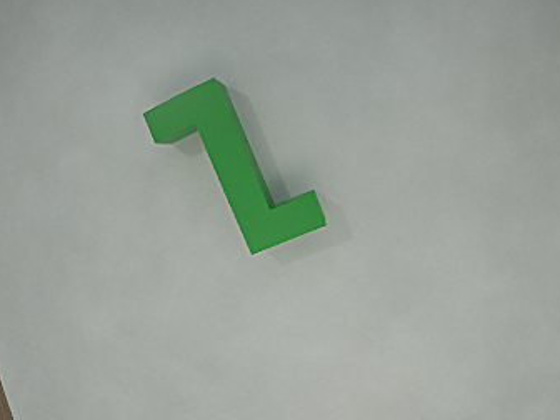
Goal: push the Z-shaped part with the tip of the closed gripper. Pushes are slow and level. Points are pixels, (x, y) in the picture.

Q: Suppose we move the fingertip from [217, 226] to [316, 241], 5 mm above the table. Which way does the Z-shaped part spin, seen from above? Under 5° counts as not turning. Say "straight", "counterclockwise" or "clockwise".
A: counterclockwise

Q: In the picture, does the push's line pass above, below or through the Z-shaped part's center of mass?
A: Below it

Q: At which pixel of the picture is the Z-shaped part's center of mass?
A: [236, 165]

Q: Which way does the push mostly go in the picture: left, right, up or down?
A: right
